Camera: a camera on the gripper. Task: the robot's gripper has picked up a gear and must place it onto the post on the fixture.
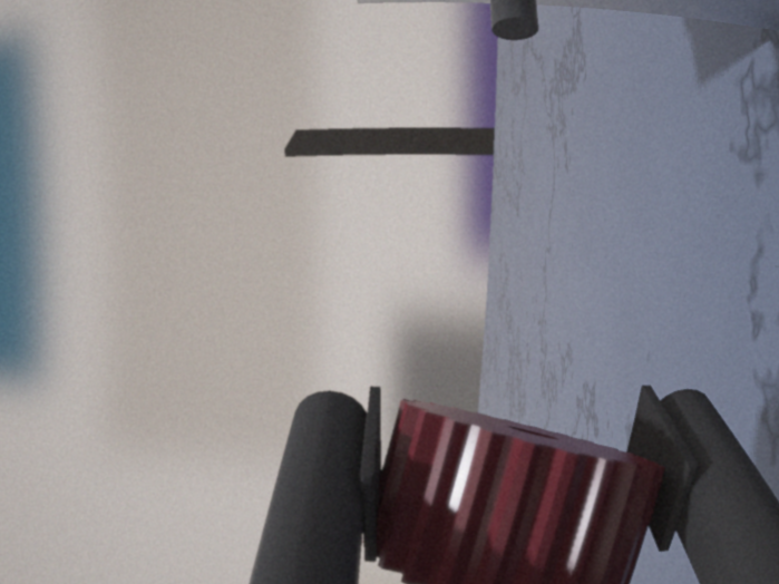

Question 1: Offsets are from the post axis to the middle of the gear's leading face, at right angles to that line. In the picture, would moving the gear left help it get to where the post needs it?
Yes
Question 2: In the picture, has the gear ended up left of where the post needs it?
No
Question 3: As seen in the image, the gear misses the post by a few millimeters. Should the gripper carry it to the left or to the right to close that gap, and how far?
To the left, 1.2 mm
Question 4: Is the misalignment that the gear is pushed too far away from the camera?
Yes
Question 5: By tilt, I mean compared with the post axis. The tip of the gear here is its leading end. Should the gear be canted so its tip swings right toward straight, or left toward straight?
Left
